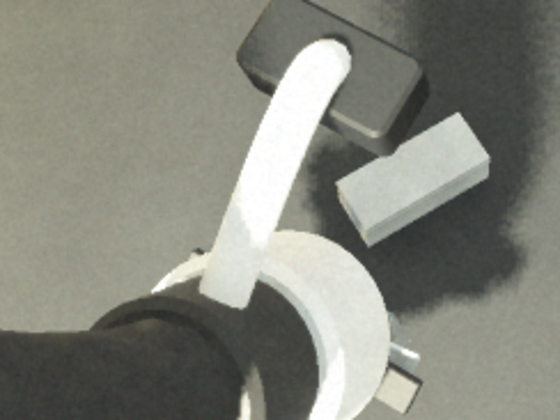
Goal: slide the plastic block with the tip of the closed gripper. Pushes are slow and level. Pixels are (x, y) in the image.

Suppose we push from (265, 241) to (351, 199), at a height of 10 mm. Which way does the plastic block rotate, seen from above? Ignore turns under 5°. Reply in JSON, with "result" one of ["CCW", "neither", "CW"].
{"result": "neither"}
